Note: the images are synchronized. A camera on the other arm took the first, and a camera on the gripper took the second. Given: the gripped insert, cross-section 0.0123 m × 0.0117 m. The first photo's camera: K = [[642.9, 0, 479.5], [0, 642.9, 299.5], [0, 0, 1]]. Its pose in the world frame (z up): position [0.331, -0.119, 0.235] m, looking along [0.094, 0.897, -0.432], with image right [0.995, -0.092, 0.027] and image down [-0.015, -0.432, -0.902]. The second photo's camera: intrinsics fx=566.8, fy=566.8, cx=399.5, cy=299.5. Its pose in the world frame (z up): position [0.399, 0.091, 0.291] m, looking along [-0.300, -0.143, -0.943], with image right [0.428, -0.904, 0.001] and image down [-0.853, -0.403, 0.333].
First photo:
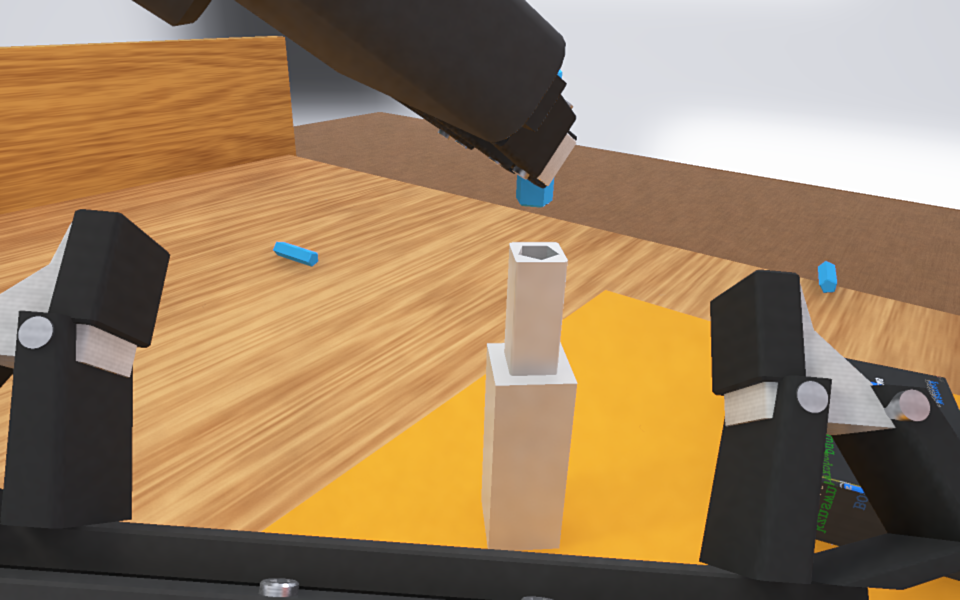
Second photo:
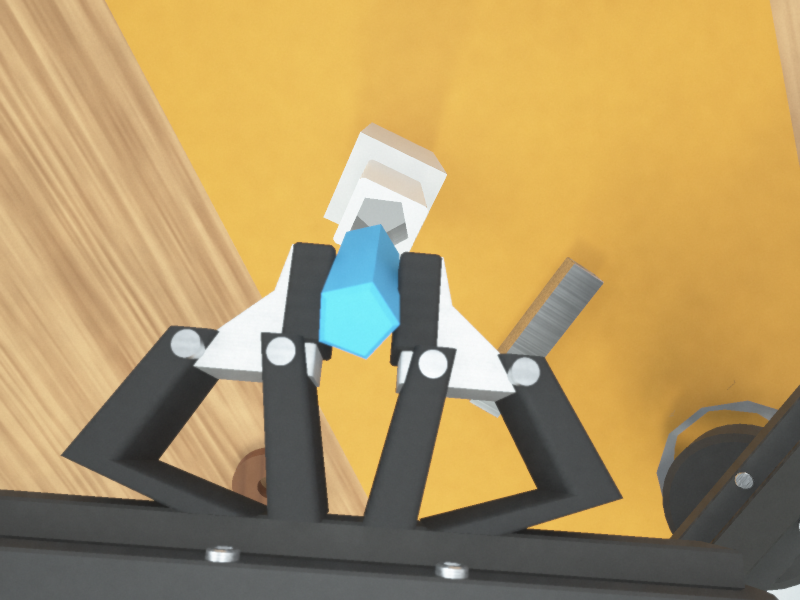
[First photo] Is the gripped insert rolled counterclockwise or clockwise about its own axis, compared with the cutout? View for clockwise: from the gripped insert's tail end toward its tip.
counterclockwise
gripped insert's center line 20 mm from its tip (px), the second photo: (364,277)
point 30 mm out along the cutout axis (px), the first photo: (543,164)
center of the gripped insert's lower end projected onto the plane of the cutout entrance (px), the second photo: (373,232)
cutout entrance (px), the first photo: (537,251)
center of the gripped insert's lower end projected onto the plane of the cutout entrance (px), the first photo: (530,251)
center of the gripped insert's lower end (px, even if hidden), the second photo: (369,250)
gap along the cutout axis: 17 mm
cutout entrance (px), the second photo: (380,225)
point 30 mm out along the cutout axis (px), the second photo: (375,257)
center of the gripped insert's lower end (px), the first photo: (533,202)
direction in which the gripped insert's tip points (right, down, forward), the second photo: [0.00, -0.33, 0.94]
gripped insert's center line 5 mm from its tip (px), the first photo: (534,188)
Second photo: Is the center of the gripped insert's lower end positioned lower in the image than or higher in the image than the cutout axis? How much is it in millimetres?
2 mm lower
